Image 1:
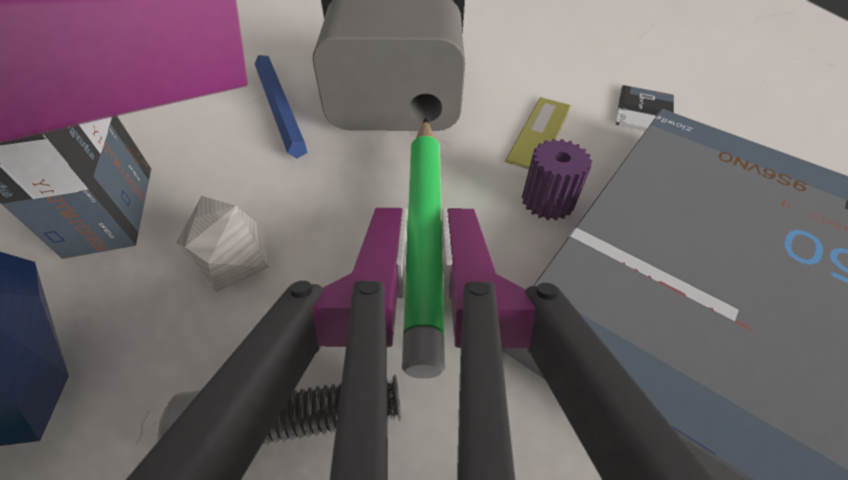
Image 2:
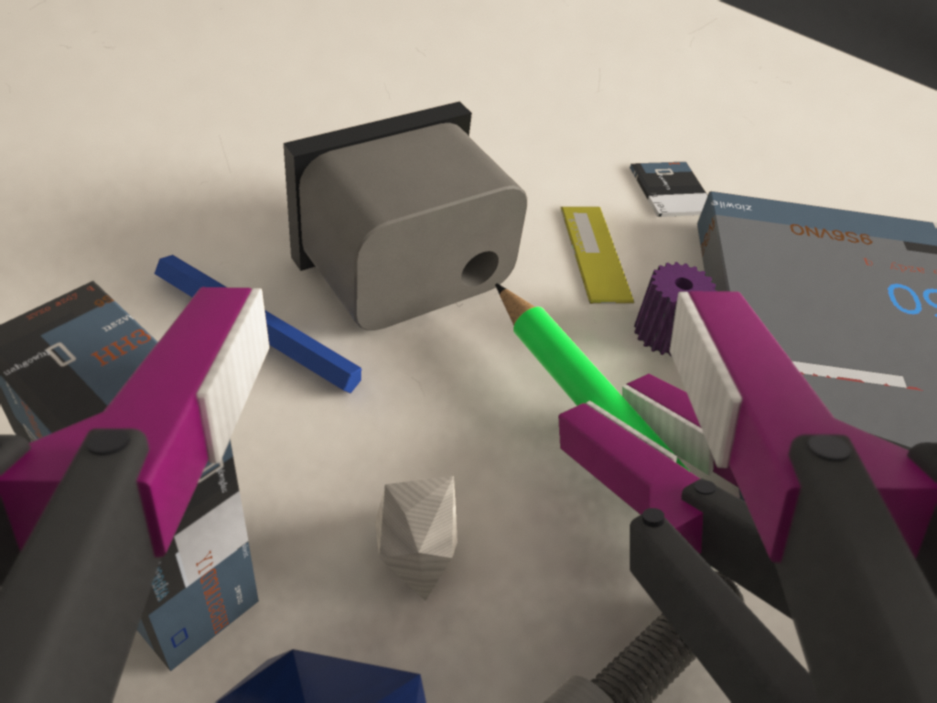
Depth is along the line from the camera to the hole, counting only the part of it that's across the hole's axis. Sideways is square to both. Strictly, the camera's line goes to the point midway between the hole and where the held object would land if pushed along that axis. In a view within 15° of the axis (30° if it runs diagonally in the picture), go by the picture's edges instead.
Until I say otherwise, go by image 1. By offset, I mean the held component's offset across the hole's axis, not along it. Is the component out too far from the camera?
No

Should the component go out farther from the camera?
Yes
